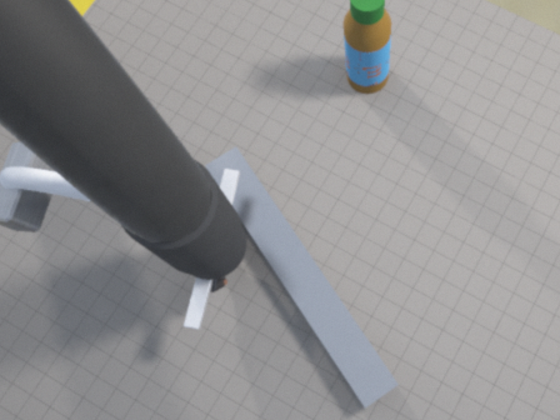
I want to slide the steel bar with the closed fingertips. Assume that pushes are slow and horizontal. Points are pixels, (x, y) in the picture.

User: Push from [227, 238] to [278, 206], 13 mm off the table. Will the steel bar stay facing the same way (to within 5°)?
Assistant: No

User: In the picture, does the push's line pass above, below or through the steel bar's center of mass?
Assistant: Above it

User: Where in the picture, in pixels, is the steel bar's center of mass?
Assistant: [298, 272]

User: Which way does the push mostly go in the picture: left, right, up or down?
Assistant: right
